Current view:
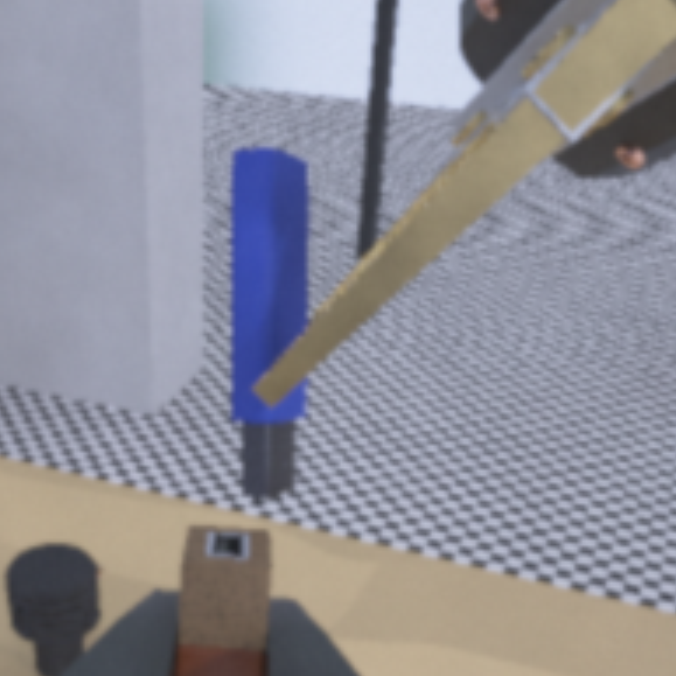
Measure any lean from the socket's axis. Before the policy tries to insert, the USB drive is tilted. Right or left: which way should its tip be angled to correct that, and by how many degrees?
Left, 4 degrees

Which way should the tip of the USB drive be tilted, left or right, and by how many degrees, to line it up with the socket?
Left, 4 degrees

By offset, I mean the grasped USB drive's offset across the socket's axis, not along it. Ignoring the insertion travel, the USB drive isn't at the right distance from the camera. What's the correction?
Bring it closer to the camera.

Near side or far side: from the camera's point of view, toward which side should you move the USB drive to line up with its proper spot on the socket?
Near side

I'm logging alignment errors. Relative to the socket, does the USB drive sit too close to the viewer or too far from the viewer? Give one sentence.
It sits too far from the viewer.

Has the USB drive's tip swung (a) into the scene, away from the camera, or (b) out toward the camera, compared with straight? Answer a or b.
b

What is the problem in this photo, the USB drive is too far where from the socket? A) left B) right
B
